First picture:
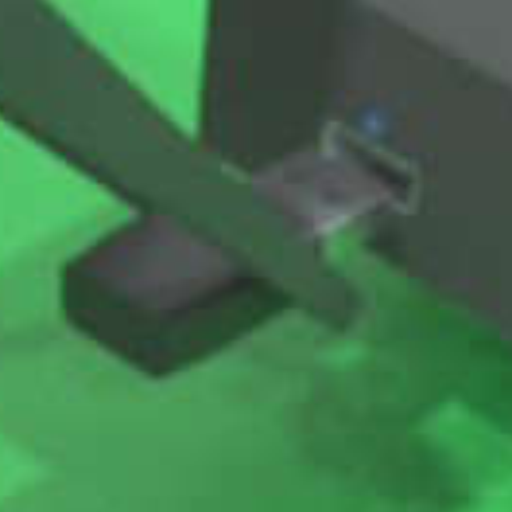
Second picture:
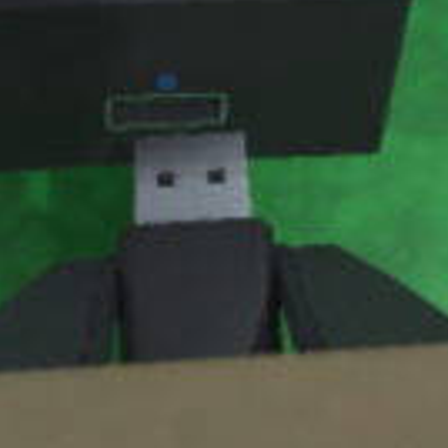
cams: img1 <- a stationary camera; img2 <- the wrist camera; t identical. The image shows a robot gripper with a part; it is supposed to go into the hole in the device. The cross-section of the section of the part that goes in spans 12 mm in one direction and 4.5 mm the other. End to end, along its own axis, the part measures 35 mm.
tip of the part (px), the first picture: [348, 185]
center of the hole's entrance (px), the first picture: [369, 166]
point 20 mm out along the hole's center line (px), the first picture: [243, 240]
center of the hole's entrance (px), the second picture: [166, 110]
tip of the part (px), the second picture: [189, 146]
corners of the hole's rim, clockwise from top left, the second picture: [109, 99], [223, 94], [222, 121], [110, 126]
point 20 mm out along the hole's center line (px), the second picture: [177, 265]
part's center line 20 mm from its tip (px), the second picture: [199, 308]
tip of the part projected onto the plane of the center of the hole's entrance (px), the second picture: [185, 101]
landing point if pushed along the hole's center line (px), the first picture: [385, 163]
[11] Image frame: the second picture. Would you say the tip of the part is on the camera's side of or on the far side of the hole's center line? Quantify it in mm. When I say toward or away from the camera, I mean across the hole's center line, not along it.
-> camera's side, 1.4 mm
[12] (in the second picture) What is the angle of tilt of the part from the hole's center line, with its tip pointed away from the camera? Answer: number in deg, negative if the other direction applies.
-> 0
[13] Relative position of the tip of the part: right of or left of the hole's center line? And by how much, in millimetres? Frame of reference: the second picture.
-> right, 2.2 mm
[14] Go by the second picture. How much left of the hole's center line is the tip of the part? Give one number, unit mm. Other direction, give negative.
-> -2.2
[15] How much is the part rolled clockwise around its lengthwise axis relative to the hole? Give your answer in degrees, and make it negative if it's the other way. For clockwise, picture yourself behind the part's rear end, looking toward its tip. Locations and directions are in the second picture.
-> -3
